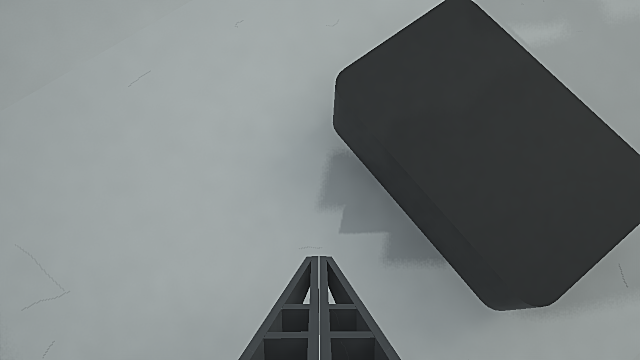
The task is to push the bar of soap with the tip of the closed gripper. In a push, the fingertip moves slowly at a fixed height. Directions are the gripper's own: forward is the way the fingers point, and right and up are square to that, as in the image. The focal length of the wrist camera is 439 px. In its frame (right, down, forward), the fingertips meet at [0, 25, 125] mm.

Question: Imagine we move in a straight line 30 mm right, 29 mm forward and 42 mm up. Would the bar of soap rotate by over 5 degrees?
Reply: Yes

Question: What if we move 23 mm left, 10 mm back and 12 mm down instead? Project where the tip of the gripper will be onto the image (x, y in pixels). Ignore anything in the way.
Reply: [233, 323]

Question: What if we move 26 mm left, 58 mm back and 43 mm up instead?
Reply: [118, 172]

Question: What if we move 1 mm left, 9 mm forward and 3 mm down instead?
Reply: [316, 264]
